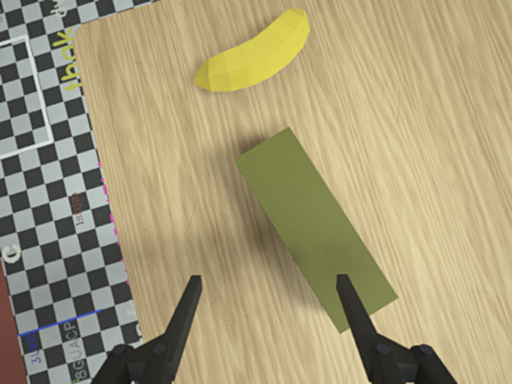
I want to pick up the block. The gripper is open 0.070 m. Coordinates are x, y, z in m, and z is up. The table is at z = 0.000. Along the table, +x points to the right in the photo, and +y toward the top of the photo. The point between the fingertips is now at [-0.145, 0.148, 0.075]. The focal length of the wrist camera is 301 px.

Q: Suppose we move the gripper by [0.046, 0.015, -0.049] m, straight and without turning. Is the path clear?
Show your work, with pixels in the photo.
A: Path of the gripper's tip: [268, 281] to [335, 244]
Height above the table: 0.075 m to 0.026 m
After 0.043 m, a finger hits the block at [375, 262].
Answer: No
